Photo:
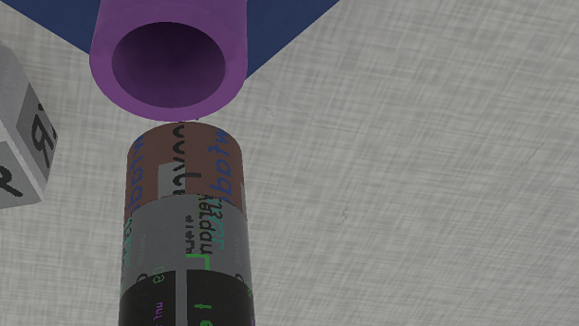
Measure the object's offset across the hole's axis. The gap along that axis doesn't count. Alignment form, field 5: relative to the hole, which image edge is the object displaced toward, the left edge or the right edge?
Right edge

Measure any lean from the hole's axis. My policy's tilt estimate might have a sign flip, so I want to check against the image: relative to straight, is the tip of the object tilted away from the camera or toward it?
The tip is tilted toward the camera.

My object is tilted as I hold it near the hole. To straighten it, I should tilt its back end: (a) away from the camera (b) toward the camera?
b

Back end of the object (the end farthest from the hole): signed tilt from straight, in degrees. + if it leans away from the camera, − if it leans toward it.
3.4°

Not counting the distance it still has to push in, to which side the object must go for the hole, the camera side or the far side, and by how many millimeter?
To the camera side, 4 mm.

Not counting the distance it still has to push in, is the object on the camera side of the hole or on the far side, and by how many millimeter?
On the far side, 4 mm.

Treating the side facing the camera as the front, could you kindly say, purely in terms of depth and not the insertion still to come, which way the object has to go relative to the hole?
Toward the front

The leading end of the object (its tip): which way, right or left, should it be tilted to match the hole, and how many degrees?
Right, 3.4°

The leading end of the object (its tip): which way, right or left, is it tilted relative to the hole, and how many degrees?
Left, 3.4°

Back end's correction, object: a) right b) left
b
